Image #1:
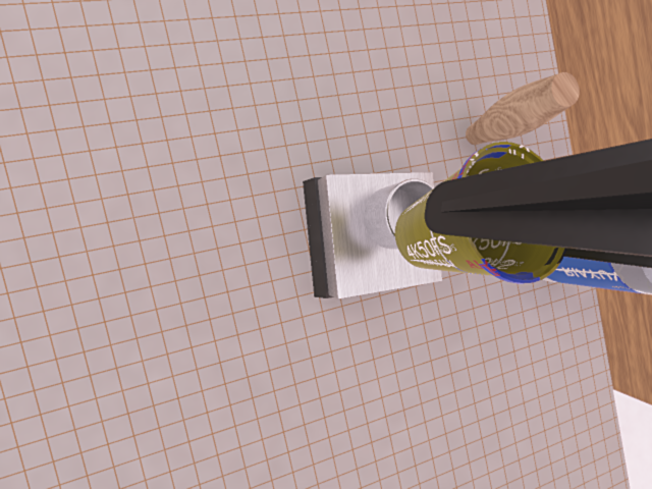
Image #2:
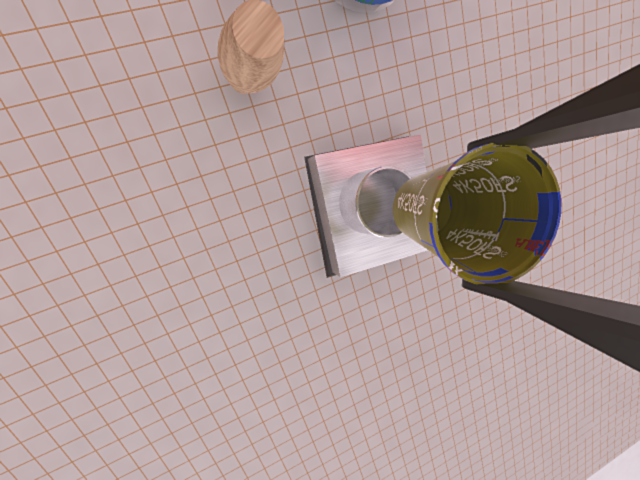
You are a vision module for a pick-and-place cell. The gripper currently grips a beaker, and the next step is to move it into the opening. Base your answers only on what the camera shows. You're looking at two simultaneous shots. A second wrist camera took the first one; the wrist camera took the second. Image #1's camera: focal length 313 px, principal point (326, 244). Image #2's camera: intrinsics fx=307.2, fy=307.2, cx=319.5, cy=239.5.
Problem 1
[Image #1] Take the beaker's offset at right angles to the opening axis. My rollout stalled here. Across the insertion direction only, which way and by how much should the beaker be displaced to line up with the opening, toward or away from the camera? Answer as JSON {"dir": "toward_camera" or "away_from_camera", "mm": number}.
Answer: {"dir": "away_from_camera", "mm": 5.4}
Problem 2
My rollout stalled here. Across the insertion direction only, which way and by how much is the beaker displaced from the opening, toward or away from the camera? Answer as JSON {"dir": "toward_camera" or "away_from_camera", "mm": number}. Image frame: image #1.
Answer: {"dir": "toward_camera", "mm": 5.4}
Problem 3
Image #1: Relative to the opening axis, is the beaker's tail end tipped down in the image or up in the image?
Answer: Up
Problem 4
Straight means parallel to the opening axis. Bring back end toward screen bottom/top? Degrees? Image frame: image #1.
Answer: Toward screen bottom, 8°
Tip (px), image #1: (423, 236)
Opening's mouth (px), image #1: (416, 213)
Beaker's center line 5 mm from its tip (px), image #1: (430, 234)
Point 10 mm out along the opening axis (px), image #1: (430, 211)
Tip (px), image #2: (422, 207)
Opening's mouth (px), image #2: (388, 202)
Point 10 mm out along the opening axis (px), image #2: (399, 201)
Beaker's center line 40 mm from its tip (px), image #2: (481, 214)
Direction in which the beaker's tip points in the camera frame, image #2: [-0.17, -0.16, 0.97]
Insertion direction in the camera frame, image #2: [-0.29, -0.11, 0.95]
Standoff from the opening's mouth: 10.6 mm
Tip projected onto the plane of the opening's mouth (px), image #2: (409, 207)
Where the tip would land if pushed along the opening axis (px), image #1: (409, 236)
